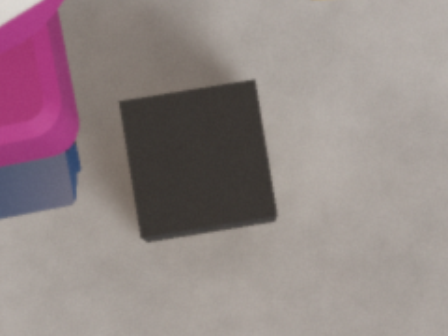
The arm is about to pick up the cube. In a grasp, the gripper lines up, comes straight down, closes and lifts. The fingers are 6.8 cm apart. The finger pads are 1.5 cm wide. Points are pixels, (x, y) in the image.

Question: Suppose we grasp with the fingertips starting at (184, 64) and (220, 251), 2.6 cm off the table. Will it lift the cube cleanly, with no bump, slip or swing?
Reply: Yes
